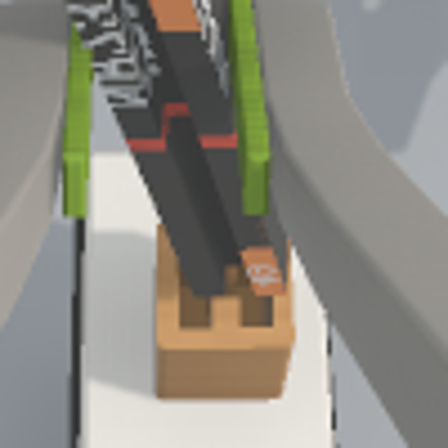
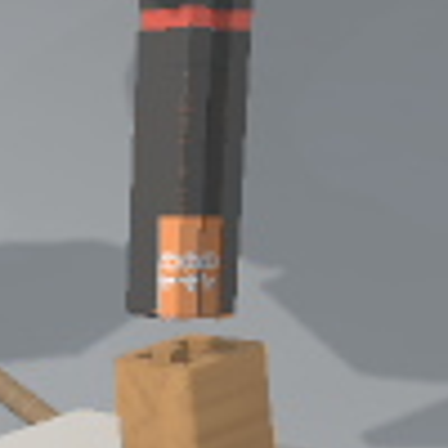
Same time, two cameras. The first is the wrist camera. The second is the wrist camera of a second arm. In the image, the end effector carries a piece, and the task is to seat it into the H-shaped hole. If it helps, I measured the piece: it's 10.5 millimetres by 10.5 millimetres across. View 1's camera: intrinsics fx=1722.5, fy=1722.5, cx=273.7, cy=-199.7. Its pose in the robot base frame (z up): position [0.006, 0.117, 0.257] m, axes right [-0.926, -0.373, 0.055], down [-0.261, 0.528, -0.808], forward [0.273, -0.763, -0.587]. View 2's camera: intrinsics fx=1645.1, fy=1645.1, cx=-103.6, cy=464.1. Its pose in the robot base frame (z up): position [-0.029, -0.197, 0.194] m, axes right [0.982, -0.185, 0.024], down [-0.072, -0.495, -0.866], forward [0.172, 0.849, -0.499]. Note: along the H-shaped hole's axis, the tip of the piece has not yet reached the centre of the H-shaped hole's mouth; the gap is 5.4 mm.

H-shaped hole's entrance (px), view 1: x=225, y=281
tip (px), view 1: x=243, y=253
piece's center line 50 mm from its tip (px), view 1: x=165, y=37
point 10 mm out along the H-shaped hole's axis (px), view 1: x=229, y=247
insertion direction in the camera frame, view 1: [-0.07, 0.60, 0.80]
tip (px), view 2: x=179, y=317
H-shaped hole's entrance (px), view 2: x=187, y=351
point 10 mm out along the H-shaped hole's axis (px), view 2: x=179, y=280
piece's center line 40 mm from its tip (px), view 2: x=194, y=15
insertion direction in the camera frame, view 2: [0.15, 0.95, 0.28]
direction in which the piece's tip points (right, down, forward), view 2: [-0.02, 0.98, 0.18]
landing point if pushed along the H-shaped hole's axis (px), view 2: x=183, y=355
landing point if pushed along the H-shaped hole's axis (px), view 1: x=240, y=271
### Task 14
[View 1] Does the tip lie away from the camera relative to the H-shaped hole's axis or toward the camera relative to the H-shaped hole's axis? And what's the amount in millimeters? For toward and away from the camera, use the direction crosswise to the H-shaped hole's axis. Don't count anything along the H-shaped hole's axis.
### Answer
away, 1.5 mm
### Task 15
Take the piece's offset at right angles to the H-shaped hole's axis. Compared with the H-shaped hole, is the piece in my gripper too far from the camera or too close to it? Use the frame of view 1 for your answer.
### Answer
It's too far from the camera.
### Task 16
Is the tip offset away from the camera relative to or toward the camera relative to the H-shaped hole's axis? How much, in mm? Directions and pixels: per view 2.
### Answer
toward, 2.1 mm
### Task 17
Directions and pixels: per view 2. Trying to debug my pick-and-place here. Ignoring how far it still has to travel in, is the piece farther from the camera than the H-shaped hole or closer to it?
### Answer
Closer
